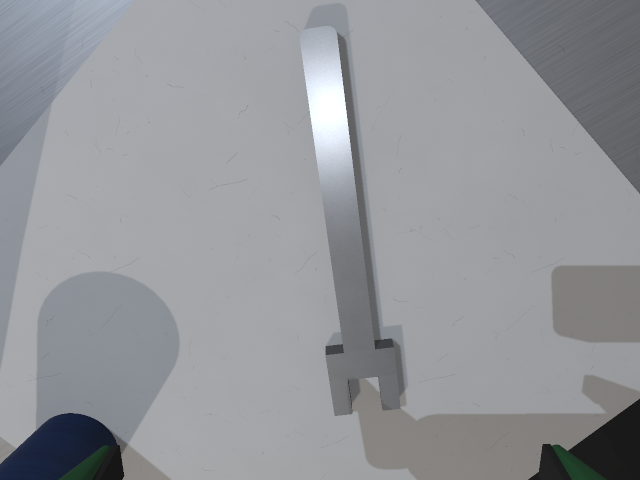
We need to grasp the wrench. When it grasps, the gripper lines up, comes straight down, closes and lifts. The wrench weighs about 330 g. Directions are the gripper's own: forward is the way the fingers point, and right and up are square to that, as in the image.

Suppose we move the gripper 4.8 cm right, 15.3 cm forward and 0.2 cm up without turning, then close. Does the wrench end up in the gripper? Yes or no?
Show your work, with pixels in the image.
Open fingertips: (315, 255) and (522, 254)
Their height above the table: 0.6 cm
Way in: clear.
The fingers overlap it by 0.5 cm from their tips.
Width at the pads: 1.7 cm
Once gripped, the pads press on it head-on.
Weight: about 330 g
Center of mass: (347, 255), 0.0 cm horizontally from the middle of where it's gripped
The pads can hold that.
Answer: Yes
